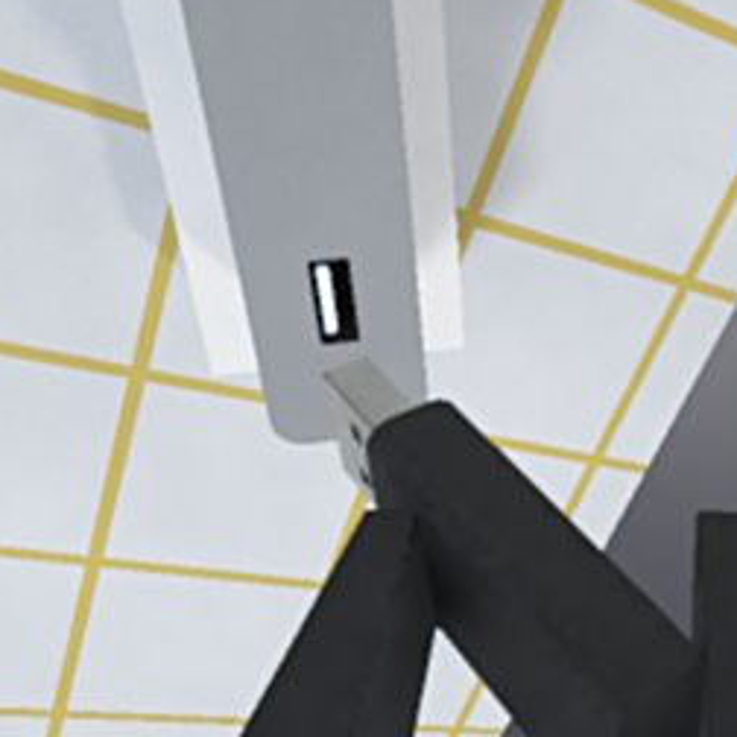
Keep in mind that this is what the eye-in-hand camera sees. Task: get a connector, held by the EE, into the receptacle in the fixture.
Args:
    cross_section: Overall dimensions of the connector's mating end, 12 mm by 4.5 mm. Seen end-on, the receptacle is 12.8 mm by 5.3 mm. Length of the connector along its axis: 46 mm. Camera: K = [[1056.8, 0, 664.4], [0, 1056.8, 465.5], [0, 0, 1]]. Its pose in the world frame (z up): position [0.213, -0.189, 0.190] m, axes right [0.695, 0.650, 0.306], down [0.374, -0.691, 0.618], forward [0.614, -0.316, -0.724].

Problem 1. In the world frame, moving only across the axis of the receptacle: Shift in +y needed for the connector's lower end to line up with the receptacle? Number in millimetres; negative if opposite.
-10.2
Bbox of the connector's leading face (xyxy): [320, 354, 384, 470]
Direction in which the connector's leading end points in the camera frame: [-0.63, -0.55, 0.55]
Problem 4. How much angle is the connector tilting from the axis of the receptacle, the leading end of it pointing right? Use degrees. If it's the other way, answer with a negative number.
-21
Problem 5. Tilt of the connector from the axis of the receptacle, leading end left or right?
Left
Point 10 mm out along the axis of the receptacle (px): (341, 343)
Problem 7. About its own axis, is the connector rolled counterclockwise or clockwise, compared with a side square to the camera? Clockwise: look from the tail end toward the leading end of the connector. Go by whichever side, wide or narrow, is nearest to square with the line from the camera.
Clockwise
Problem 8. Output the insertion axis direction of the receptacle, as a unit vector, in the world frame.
[0.00, 0.00, -1.00]
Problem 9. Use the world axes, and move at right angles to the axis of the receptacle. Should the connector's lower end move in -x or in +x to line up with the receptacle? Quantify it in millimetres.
+x, 8.1 mm
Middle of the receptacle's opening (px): (334, 302)
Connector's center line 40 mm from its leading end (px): (610, 699)
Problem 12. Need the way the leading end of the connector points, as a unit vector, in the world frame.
[-0.30, -0.20, -0.93]
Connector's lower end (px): (354, 414)
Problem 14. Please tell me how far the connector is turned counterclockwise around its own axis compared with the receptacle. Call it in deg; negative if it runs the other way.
+3
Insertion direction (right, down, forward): [-0.31, -0.62, 0.72]
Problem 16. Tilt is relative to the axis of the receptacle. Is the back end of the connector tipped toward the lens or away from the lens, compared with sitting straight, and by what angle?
Away from the lens, 2°
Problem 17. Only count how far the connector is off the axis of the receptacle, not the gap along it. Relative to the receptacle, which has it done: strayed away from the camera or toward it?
toward
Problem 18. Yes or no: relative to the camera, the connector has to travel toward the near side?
No
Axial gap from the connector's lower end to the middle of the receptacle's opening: 43.0 mm
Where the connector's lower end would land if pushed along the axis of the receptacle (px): (321, 210)
